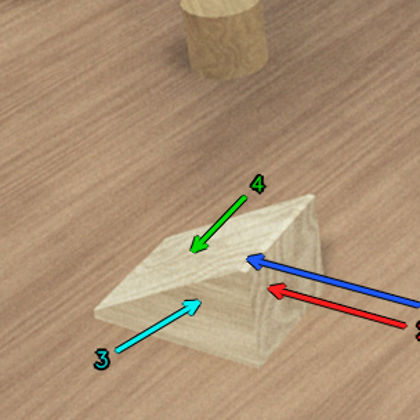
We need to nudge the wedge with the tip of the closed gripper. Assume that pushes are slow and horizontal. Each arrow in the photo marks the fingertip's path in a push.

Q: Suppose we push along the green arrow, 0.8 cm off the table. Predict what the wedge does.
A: It slides, and turns counterclockwise by about 25° (seen from above).
